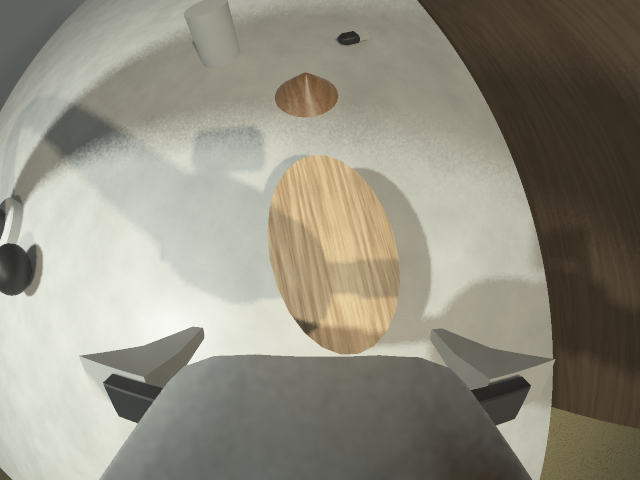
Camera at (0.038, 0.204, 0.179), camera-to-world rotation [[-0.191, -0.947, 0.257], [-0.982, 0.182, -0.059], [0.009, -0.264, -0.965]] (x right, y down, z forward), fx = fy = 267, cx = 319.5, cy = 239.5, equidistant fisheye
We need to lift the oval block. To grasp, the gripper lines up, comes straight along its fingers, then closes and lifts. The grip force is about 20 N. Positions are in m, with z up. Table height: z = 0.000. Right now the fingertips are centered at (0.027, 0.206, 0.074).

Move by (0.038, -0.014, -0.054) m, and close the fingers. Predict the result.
It's held firmly, and lifts cleanly.

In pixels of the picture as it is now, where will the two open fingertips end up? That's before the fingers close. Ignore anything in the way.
(253, 261) and (402, 262)

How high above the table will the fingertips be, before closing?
0.020 m
